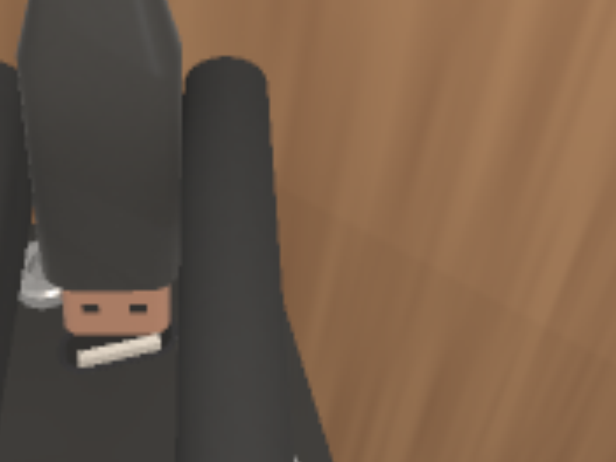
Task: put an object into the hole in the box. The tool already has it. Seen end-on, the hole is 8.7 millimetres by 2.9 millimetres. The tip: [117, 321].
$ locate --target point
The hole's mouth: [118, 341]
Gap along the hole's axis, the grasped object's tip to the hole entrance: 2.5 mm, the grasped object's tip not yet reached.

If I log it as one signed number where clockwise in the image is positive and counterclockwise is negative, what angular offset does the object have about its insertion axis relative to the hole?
13°
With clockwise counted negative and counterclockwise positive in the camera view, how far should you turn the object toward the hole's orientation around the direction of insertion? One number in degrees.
+13°
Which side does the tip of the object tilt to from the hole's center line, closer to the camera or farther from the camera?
closer
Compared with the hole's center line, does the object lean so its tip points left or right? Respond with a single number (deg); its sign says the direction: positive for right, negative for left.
-2
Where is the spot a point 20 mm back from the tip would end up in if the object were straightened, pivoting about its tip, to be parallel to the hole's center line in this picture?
[98, 152]
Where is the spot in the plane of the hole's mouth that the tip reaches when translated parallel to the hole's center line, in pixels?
[119, 339]
